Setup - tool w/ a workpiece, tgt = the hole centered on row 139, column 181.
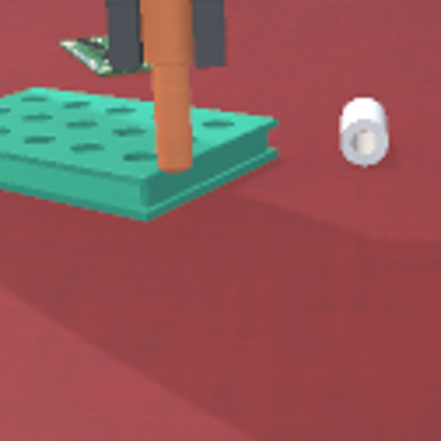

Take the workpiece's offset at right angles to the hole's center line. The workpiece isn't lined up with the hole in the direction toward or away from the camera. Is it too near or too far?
Too near
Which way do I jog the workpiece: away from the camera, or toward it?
away
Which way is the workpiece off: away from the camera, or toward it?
toward
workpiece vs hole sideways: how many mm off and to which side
2 mm, left
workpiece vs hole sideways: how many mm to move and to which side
2 mm, right
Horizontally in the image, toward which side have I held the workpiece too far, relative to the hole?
The left.
